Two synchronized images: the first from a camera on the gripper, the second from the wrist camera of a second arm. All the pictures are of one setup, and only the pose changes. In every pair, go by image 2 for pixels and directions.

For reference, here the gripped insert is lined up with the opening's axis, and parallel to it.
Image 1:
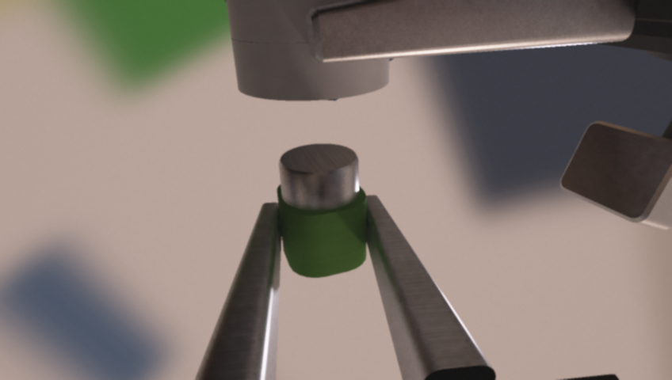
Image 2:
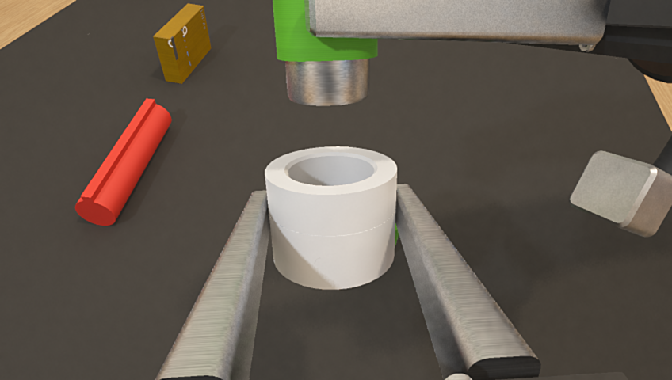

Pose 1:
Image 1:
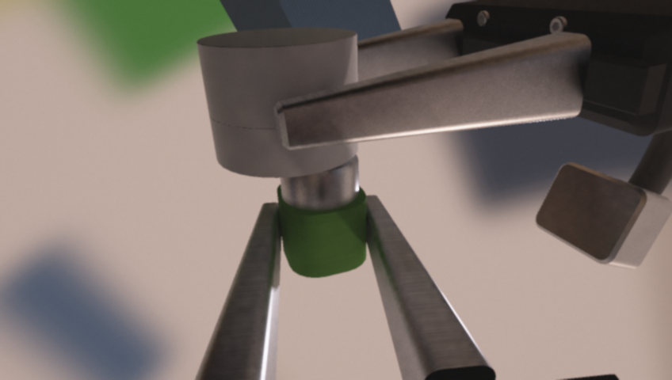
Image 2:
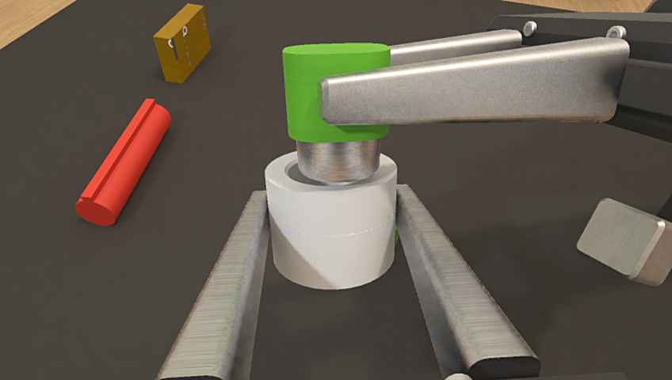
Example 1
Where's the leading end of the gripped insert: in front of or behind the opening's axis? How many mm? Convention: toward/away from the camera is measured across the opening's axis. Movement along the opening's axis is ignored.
in front, 8.3 mm
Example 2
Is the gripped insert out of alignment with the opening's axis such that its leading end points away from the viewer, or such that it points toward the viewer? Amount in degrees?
0.0°
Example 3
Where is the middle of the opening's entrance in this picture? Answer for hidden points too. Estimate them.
[331, 167]
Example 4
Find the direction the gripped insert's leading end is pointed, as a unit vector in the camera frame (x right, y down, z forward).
[0.03, 0.92, 0.40]

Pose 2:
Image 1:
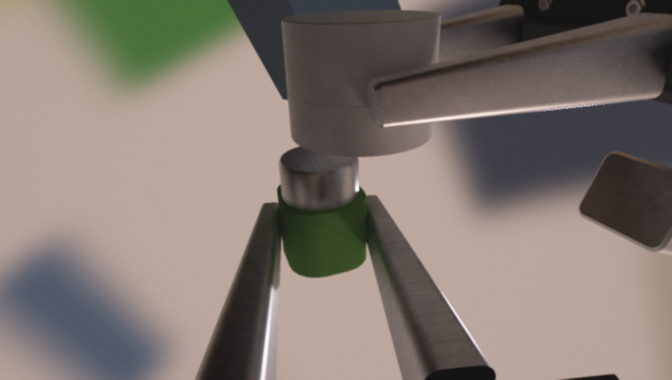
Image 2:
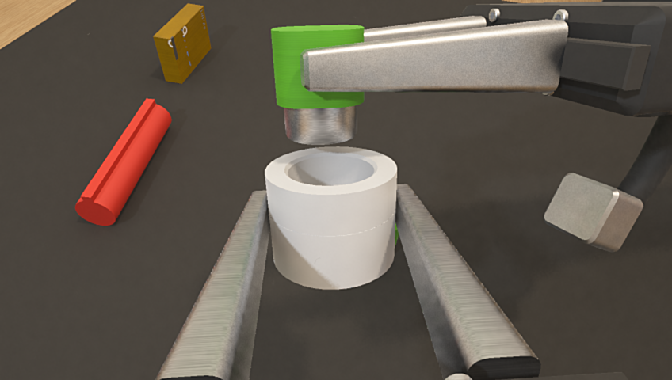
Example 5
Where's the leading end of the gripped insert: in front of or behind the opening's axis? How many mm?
behind, 12.8 mm
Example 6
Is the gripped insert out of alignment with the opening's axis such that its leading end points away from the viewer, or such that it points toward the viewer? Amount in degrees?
away, 0.1°
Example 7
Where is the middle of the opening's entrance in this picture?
[331, 167]
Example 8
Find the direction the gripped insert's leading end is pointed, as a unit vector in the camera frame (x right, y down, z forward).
[0.02, 0.91, 0.40]

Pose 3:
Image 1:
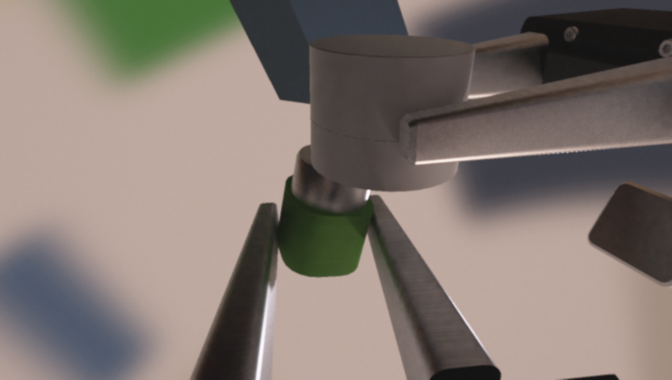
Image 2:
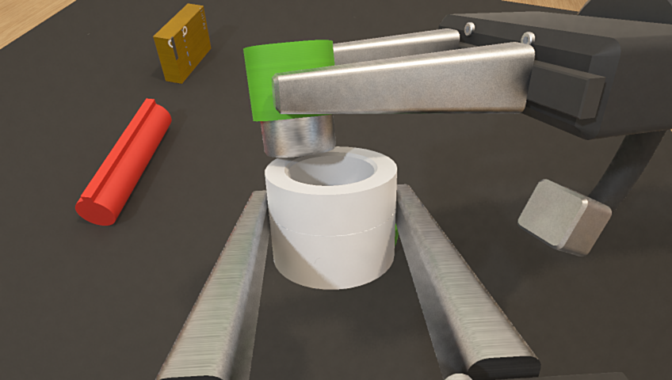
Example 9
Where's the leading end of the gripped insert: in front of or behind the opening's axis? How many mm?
behind, 10.9 mm
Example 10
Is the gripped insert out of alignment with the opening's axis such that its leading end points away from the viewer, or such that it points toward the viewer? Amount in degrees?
toward, 10.1°
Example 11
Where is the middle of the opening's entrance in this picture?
[331, 167]
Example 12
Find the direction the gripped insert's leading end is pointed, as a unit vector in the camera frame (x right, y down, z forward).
[0.09, 0.97, 0.24]

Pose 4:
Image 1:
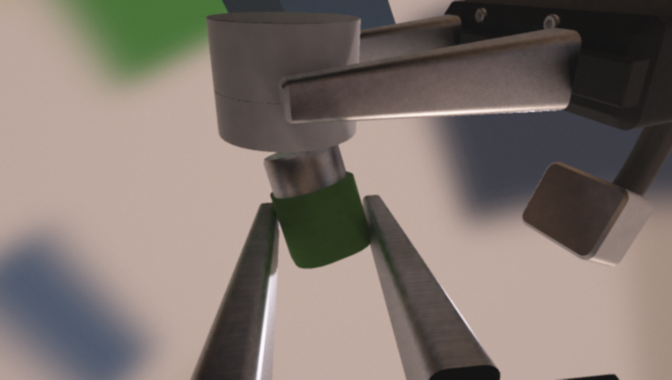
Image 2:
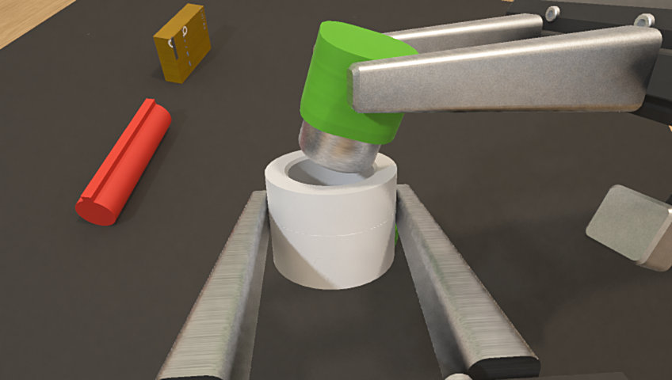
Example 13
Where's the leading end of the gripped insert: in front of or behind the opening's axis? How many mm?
in front, 2.8 mm
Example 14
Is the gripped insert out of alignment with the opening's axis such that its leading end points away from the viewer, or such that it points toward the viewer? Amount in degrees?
away, 12.3°
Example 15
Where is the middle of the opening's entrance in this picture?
[331, 167]
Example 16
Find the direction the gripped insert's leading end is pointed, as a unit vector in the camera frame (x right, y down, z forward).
[-0.28, 0.78, 0.56]
